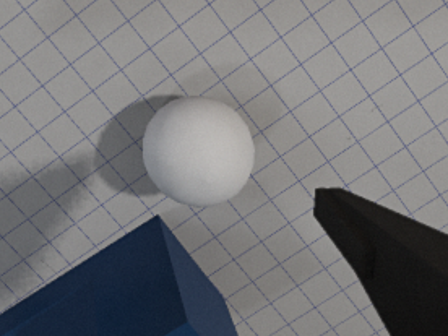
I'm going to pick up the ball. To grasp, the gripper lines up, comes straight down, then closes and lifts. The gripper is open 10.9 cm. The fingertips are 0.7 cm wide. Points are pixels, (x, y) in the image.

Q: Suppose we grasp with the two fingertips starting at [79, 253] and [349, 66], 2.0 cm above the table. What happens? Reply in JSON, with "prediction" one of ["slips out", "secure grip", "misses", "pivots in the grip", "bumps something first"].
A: {"prediction": "secure grip"}
